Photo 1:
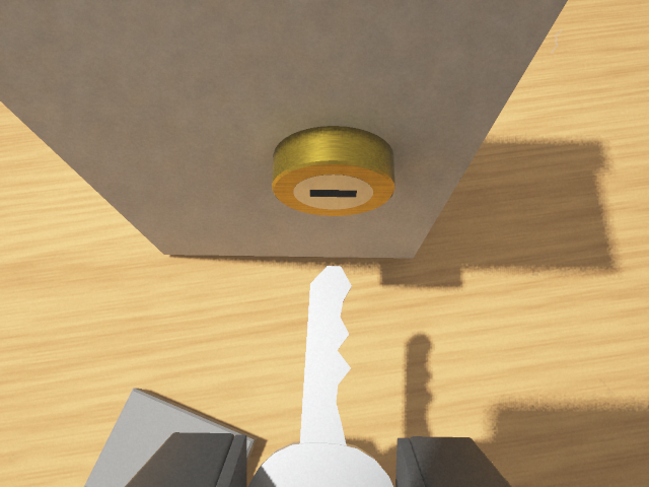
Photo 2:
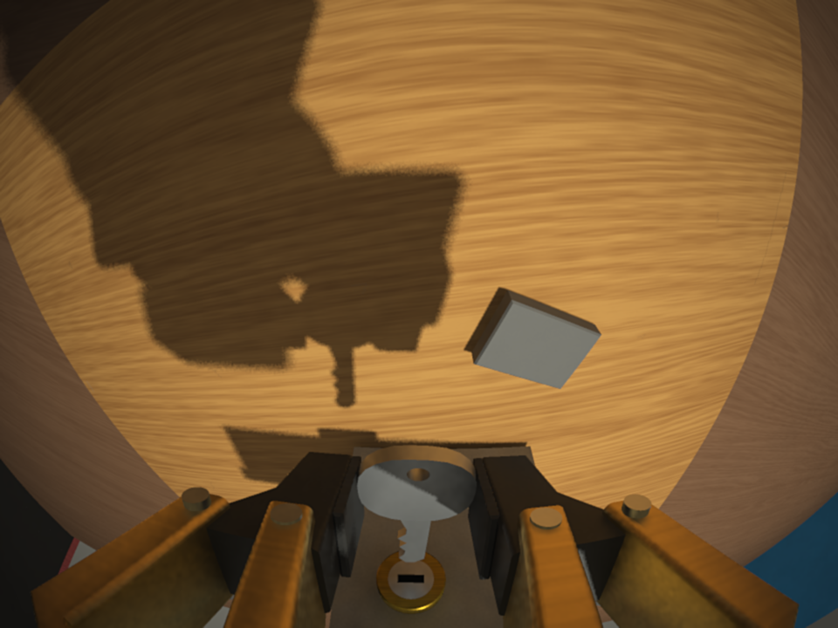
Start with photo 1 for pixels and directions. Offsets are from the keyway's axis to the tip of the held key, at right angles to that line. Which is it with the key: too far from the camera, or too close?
Too far from the camera, 2.4 mm.
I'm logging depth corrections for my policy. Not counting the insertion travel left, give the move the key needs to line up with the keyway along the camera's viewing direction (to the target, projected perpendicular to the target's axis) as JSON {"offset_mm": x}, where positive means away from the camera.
{"offset_mm": -2.4}
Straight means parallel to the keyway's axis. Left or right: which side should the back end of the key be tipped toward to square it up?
Right
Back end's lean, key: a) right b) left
b
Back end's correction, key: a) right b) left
a
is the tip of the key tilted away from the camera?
no
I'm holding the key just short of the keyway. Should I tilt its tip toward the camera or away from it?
Away from the camera.
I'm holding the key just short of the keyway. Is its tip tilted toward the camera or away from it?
Toward the camera.
